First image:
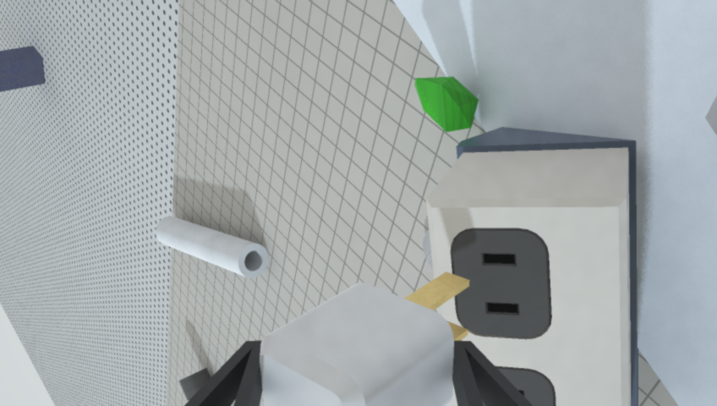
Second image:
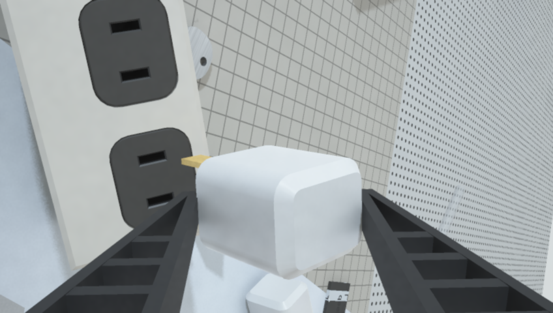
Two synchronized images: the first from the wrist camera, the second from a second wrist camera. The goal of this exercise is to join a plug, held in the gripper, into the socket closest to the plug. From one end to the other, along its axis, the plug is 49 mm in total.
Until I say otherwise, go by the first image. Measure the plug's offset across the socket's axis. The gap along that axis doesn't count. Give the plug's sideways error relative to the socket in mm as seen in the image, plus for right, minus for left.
-7 mm

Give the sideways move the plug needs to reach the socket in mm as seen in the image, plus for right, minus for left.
+7 mm

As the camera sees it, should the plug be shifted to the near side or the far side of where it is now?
the near side

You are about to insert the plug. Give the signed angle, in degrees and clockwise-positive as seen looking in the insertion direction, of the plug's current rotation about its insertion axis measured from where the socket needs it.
+7°

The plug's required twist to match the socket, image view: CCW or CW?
CCW

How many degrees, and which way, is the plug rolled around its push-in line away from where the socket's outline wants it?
7° clockwise.

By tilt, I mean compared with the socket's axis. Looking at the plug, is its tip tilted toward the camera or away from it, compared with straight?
toward

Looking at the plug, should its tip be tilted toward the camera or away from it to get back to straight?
away

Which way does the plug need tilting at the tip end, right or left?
Left
